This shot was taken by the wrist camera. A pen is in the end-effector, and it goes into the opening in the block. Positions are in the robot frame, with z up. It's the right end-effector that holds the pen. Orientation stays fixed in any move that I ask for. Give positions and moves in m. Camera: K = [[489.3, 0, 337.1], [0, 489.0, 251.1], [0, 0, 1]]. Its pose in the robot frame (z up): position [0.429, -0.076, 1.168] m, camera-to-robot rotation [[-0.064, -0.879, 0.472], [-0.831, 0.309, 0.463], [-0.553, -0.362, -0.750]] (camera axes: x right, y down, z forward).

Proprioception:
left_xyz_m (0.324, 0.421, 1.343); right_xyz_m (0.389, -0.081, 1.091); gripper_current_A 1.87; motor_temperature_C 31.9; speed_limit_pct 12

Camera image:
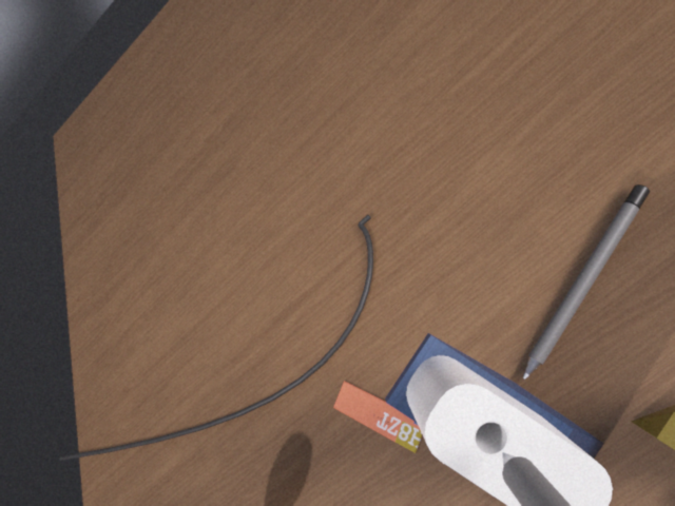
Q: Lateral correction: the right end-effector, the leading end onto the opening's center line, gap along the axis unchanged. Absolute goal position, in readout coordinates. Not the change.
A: (0.389, -0.081, 1.091)
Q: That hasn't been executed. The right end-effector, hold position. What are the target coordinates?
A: (0.389, -0.081, 1.091)
